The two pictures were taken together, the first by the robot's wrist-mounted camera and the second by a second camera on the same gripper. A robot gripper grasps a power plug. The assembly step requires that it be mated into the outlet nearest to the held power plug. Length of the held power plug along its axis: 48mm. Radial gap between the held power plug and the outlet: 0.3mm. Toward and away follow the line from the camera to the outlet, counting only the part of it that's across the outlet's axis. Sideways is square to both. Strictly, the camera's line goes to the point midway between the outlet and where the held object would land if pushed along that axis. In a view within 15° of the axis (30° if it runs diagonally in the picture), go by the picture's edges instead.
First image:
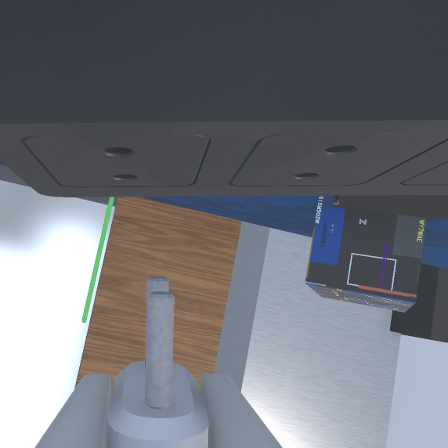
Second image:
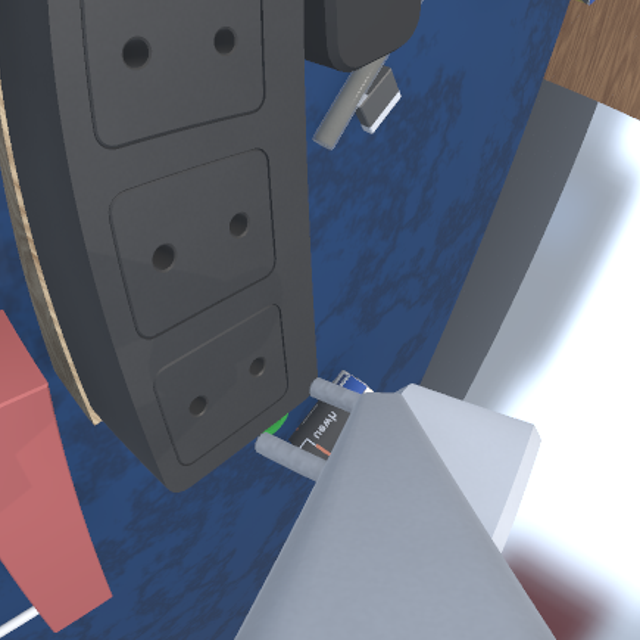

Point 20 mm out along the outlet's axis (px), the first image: (121, 270)
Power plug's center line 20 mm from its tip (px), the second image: (376, 450)

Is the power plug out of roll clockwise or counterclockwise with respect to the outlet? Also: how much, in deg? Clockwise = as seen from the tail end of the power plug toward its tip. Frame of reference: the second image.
1° clockwise

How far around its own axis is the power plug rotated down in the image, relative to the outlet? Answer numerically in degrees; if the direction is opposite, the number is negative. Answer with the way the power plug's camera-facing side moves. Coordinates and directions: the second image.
-1
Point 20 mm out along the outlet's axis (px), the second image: (288, 425)
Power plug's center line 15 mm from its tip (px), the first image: (157, 366)

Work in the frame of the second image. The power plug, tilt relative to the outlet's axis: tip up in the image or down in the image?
Down
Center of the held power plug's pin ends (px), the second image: (288, 412)

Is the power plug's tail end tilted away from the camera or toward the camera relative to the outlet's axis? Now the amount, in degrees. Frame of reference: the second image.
6° away

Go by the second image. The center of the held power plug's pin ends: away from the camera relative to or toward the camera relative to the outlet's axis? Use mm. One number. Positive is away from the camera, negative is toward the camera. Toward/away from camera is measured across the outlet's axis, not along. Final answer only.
-6.8

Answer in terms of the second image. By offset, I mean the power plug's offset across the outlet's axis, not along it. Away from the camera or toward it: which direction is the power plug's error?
Toward the camera.
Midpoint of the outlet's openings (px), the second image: (229, 386)
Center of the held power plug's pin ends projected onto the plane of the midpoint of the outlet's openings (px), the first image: (158, 163)
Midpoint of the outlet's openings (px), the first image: (122, 166)
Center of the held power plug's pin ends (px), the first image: (159, 284)
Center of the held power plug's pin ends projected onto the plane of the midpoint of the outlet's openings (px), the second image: (218, 367)

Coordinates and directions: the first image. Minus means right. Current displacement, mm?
-6.9 mm

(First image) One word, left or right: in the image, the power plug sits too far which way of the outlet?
right
